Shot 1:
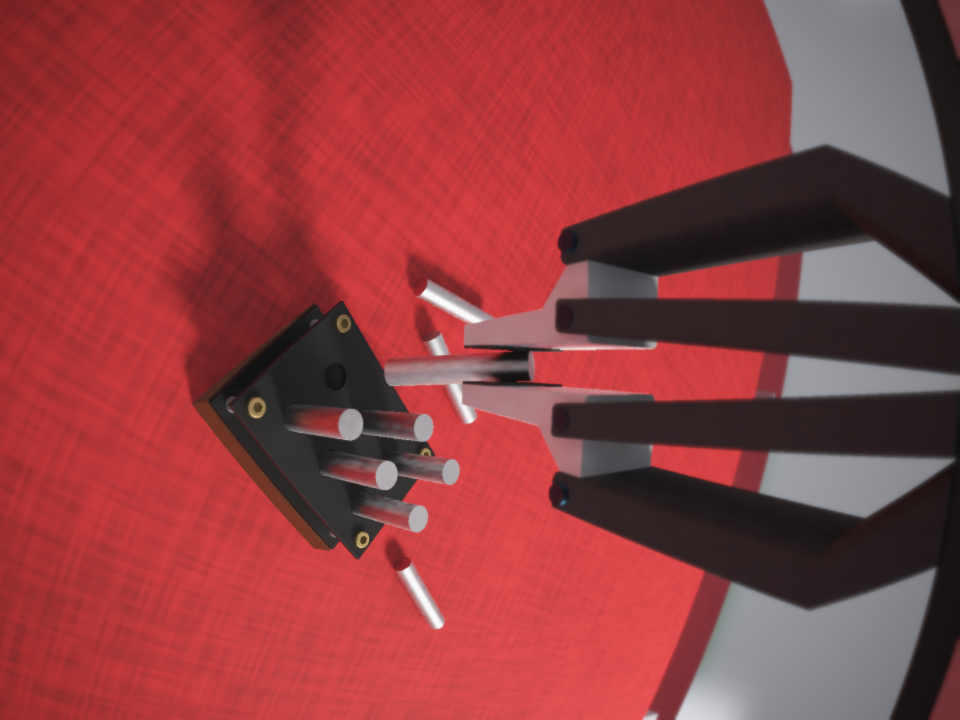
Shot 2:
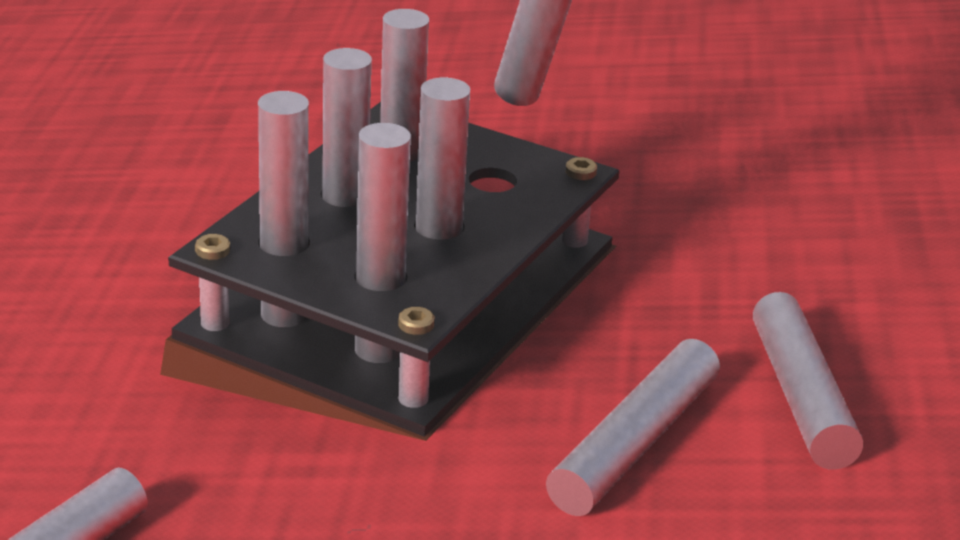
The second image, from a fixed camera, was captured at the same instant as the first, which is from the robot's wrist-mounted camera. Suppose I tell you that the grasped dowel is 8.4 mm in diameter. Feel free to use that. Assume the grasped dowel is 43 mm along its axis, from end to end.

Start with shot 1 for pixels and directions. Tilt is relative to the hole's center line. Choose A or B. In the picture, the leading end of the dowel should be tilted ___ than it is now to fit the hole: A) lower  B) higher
B
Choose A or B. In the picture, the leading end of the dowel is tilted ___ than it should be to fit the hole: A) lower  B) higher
A
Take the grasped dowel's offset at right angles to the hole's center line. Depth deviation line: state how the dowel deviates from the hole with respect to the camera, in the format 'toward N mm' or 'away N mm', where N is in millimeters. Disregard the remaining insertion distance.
away 5 mm
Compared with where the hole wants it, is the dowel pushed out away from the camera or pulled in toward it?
Pushed out
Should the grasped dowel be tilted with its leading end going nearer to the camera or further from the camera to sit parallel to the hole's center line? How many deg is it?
further, 20.0°
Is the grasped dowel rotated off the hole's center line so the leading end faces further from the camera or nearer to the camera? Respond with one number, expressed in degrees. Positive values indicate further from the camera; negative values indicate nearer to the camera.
-20.0
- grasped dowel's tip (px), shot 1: [390, 371]
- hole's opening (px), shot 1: [335, 376]
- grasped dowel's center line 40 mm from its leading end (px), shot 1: [521, 366]
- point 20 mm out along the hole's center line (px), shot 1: [375, 376]
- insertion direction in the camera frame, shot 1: [-0.79, 0.01, 0.62]
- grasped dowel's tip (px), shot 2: [517, 88]
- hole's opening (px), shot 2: [492, 179]
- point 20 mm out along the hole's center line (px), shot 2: [498, 84]
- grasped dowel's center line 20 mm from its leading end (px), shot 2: [543, 8]
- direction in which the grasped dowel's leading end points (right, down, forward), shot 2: [-0.21, 0.62, 0.76]
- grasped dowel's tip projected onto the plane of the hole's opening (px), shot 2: [510, 191]
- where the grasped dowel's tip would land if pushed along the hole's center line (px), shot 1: [347, 371]
